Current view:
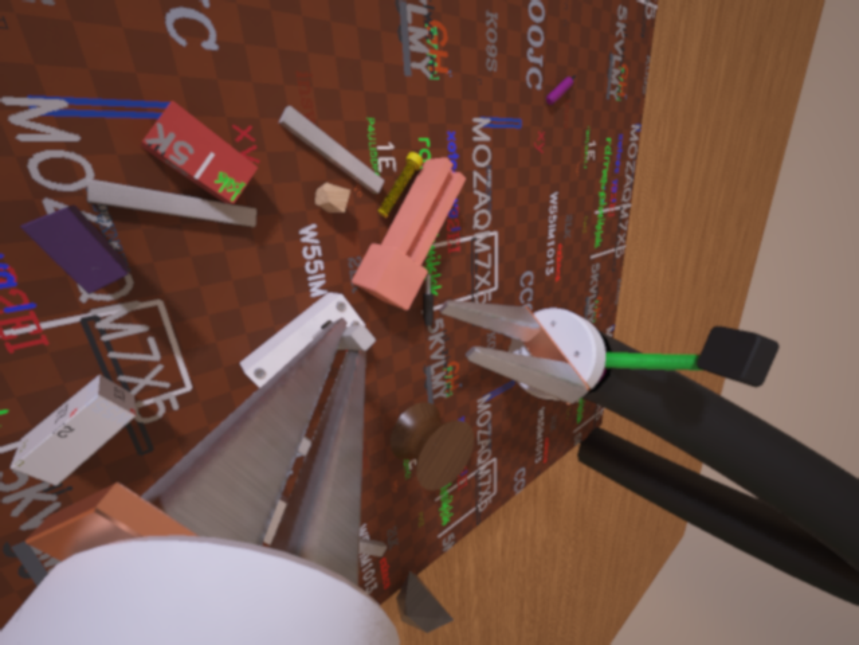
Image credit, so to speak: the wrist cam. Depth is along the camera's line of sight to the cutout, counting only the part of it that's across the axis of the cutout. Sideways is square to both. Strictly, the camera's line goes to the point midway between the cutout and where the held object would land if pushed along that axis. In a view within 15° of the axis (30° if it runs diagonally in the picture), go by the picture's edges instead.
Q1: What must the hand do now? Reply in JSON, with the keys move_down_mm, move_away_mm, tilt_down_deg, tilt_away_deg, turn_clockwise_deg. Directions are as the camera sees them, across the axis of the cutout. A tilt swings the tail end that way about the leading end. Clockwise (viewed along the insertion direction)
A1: {"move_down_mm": -8.0, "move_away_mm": 3.9, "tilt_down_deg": 7, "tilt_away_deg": 5, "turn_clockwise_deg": 1}
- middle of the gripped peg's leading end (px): (321, 339)
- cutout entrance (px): (330, 329)
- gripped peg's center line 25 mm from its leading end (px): (332, 338)
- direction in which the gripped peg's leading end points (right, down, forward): [-0.51, 0.05, 0.86]
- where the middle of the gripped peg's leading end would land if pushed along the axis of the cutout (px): (319, 338)
